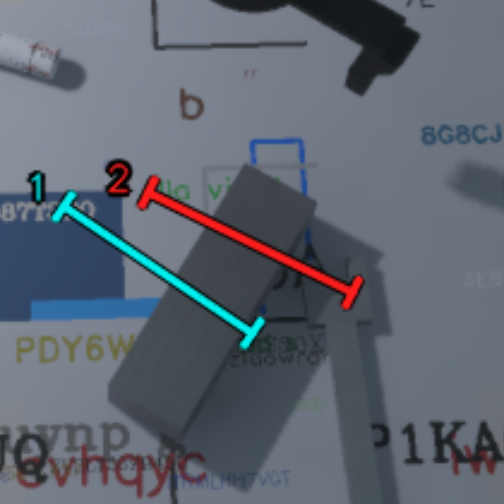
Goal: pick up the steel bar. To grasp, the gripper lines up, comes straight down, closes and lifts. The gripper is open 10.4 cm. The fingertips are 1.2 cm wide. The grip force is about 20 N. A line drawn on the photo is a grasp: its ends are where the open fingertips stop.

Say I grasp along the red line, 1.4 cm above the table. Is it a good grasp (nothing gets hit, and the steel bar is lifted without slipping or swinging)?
No
